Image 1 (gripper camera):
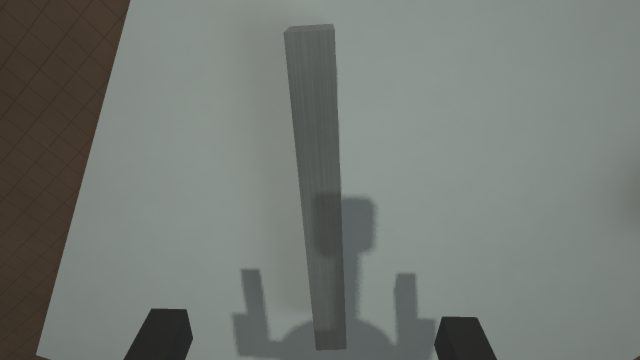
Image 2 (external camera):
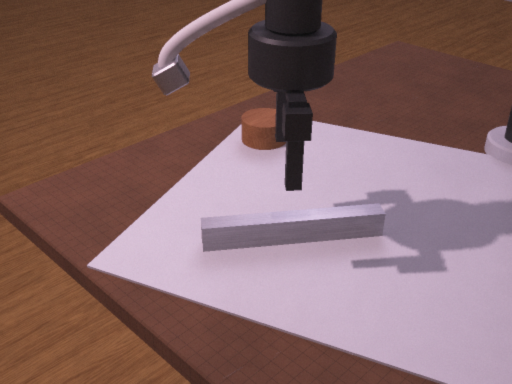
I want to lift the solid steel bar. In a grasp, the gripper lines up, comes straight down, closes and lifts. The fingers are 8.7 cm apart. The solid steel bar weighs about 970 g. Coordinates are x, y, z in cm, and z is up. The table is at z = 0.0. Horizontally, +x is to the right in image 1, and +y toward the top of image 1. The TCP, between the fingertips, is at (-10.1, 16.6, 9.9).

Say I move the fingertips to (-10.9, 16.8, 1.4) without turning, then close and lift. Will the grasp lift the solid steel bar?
Yes
